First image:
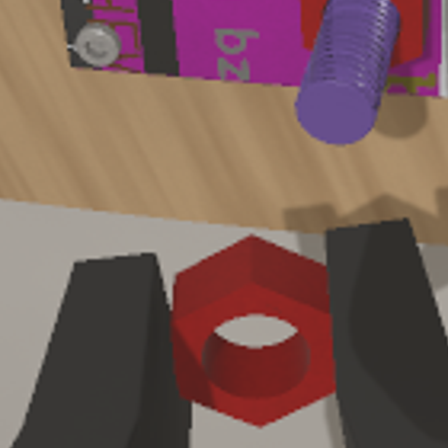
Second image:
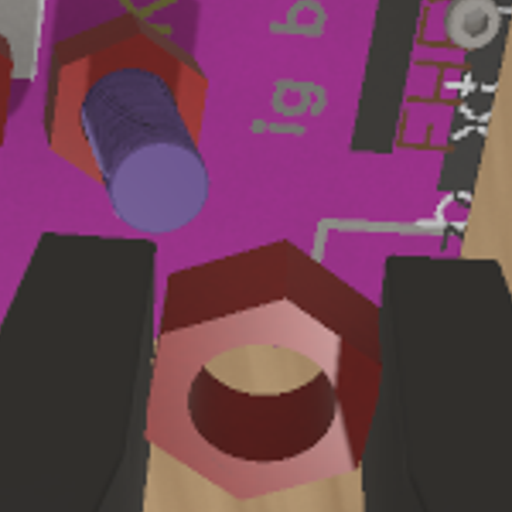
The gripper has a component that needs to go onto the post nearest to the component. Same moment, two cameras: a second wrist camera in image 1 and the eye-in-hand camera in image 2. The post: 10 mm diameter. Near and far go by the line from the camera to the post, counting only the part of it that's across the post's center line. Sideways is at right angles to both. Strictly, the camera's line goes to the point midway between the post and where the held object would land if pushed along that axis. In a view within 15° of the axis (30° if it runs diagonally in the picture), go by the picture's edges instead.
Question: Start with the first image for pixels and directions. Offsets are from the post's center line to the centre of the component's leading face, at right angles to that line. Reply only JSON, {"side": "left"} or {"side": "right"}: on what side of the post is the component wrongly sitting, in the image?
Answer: {"side": "left"}

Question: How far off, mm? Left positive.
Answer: 2.1 mm

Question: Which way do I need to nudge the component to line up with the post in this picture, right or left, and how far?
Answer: Right, 2.1 mm

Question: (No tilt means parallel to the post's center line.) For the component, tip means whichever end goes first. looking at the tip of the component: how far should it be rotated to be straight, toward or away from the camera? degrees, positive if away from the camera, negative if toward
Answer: -11°

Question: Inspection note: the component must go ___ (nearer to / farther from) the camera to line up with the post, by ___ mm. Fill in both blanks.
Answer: Nearer to, 1.7 mm

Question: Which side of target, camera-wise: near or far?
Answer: Far.

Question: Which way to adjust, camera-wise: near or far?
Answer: Near.

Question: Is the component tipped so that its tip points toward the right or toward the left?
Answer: Its tip points toward the left.
